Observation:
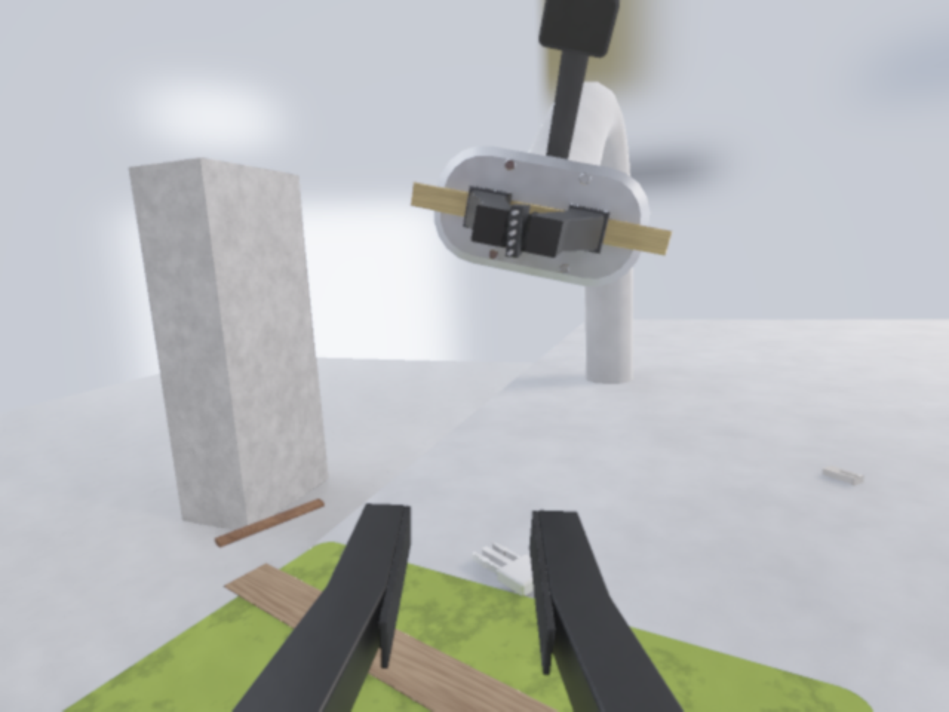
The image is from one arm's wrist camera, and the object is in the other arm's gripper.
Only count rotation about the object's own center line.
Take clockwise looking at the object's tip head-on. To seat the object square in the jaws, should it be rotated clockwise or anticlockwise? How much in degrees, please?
5 deg clockwise
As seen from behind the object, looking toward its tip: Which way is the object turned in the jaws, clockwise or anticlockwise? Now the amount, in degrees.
5 deg clockwise
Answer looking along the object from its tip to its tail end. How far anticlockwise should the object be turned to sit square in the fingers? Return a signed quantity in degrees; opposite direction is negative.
-5
